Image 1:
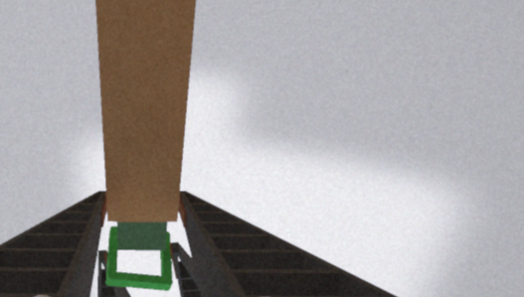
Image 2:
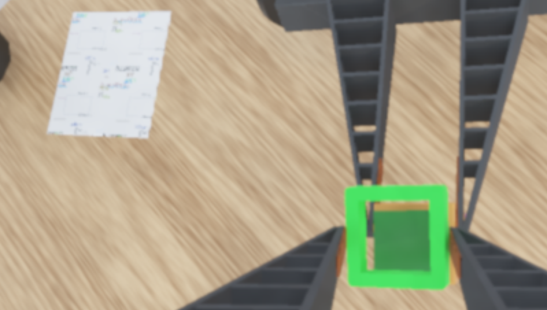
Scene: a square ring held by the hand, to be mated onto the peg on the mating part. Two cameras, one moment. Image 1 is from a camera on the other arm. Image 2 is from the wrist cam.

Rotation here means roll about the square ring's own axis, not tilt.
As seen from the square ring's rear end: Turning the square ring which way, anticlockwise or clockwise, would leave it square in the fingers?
clockwise
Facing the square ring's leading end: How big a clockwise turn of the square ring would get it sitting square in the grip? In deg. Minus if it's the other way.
-2
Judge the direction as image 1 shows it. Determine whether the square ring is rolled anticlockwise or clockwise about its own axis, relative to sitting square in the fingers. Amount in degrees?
clockwise, 2 degrees
